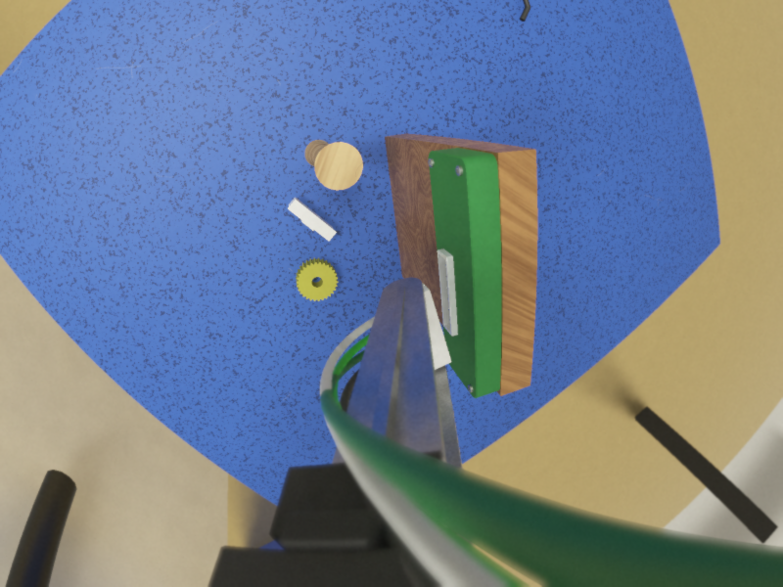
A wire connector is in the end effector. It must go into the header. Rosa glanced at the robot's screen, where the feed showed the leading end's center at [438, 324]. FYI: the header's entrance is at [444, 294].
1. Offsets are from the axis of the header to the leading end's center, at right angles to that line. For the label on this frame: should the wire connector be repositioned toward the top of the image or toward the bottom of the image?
Top

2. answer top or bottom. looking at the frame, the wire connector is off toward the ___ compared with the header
bottom

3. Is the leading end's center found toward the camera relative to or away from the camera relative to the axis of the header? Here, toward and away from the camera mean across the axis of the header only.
Toward

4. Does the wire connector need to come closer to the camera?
No.

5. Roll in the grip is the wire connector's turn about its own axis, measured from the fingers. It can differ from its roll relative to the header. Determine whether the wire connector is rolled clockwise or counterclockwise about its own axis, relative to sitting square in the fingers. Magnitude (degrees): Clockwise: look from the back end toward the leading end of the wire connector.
0°

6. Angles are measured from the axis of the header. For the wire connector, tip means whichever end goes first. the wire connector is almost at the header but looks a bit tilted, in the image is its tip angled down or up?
its tip is angled up.

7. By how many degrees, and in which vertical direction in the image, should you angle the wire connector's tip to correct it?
10° down

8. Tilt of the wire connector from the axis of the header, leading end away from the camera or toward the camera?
Toward

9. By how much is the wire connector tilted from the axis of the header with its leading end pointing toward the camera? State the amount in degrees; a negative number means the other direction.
5

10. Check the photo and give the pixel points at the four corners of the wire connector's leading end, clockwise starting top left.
[422, 282], [429, 289], [452, 362], [444, 353]

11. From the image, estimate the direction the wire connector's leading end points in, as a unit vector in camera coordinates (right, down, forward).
[0.91, -0.39, 0.13]

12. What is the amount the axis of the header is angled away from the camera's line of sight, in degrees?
72°

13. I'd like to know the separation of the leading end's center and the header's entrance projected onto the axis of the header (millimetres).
12.4 mm

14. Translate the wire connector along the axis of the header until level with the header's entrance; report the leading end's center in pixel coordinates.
[463, 317]

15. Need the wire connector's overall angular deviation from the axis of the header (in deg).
11°
